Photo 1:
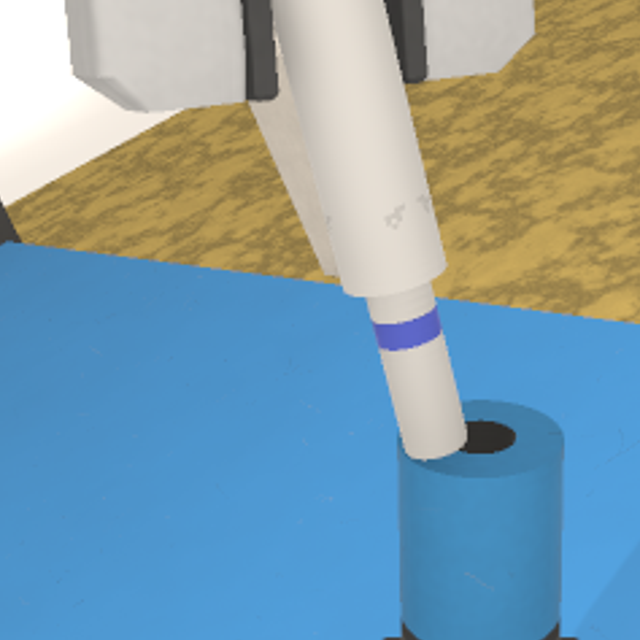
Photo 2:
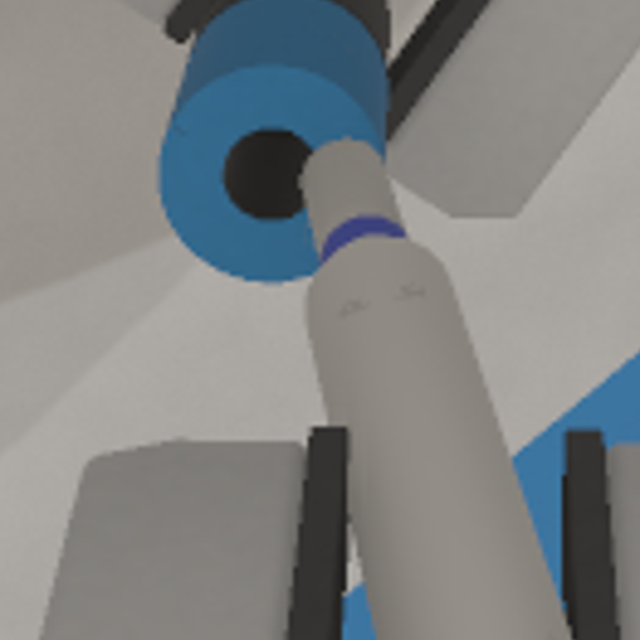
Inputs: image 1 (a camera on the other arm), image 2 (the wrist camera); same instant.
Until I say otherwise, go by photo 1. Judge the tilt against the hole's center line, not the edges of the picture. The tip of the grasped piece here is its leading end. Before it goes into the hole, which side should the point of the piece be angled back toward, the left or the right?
It should be angled back toward the left.
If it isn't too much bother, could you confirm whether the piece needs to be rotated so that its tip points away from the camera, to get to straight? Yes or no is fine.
Yes
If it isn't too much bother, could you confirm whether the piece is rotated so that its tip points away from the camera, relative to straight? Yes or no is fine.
No
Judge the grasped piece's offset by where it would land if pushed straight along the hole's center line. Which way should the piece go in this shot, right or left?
It should go right.
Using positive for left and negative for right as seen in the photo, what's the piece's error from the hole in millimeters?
+2.6 mm
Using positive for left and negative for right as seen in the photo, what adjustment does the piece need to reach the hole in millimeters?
-2.6 mm
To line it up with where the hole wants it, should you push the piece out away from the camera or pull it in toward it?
Push out
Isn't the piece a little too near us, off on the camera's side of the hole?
Yes
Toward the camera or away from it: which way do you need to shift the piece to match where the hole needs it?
Away
